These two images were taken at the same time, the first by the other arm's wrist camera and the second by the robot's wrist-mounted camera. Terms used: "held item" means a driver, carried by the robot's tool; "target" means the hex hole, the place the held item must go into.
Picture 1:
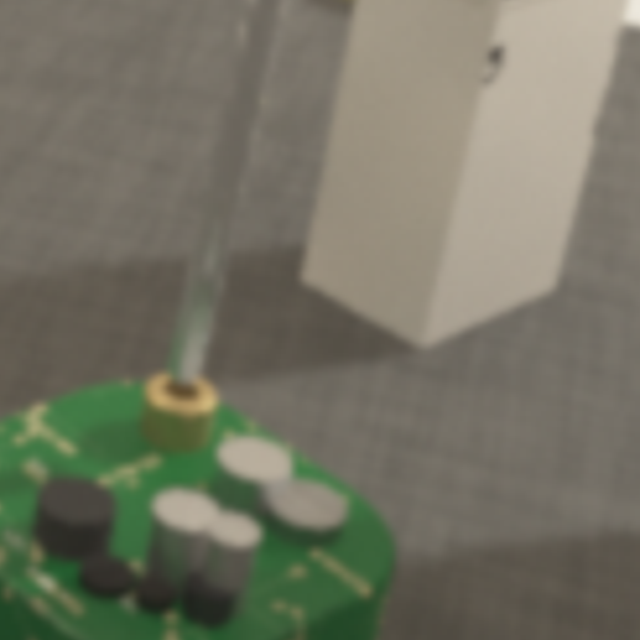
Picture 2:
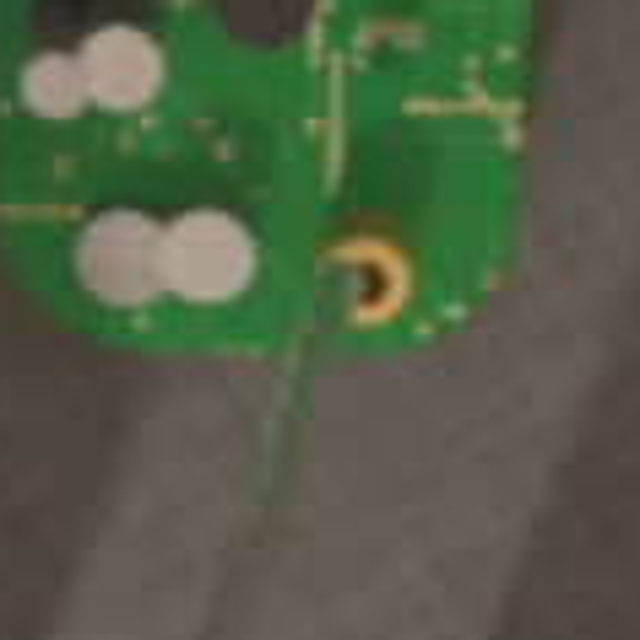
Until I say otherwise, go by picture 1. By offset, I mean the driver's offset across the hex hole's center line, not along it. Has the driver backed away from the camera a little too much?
No
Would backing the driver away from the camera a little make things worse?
No
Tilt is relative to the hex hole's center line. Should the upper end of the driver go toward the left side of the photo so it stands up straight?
Yes
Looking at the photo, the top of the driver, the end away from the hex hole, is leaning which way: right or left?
right
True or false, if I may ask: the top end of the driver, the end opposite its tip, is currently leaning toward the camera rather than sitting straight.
True
